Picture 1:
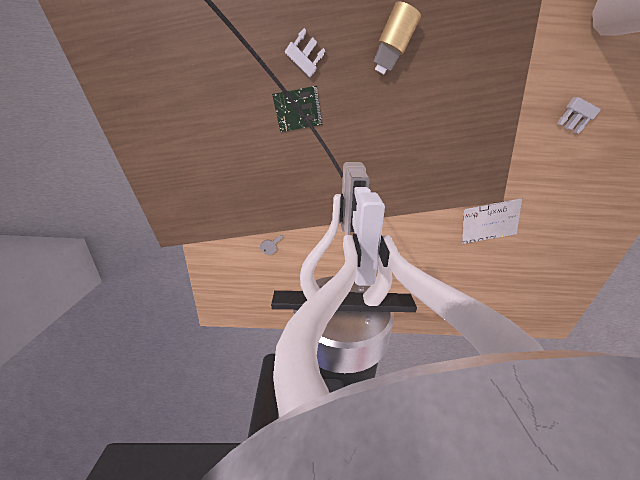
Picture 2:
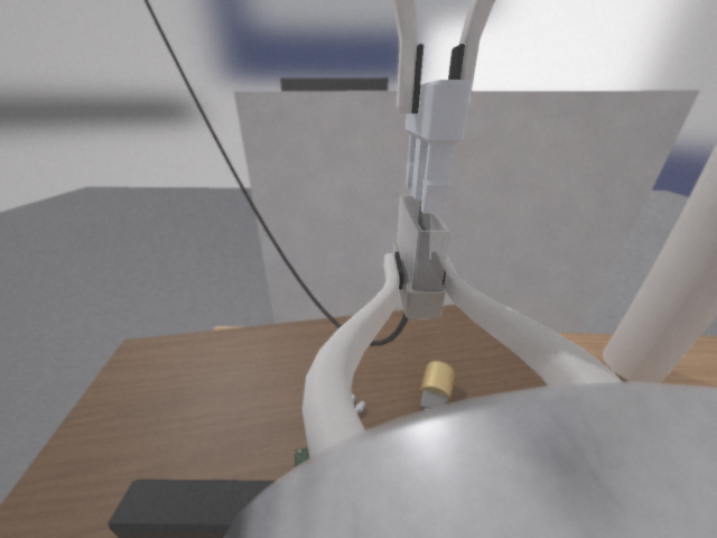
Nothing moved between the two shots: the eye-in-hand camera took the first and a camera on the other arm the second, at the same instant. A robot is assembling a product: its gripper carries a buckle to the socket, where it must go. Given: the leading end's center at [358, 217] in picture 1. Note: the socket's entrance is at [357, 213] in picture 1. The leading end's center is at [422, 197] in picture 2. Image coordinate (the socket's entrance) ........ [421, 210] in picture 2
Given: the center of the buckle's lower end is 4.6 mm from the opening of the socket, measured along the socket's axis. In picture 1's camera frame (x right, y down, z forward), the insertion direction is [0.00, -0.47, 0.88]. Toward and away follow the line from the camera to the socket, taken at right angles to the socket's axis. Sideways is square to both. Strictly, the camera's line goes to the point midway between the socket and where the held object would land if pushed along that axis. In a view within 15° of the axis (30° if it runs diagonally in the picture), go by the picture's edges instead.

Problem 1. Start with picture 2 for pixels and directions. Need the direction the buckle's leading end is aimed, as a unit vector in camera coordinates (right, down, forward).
[0.00, 0.87, 0.49]

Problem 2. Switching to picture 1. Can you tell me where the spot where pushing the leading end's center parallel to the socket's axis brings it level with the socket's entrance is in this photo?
[357, 213]

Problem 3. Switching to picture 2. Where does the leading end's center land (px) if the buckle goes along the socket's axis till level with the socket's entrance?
[421, 210]

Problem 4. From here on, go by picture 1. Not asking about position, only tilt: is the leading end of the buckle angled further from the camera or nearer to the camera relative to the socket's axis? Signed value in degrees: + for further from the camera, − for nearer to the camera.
0.0

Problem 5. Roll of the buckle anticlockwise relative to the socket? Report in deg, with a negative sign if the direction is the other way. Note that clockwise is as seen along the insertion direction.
0.0

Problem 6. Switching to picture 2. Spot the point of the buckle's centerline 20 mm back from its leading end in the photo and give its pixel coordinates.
[428, 136]

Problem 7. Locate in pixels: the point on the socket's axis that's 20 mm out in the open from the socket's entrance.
[427, 151]

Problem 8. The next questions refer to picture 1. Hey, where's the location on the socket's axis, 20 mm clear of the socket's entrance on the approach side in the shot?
[362, 229]

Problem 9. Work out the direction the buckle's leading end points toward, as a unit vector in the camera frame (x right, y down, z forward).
[0.00, -0.47, 0.88]
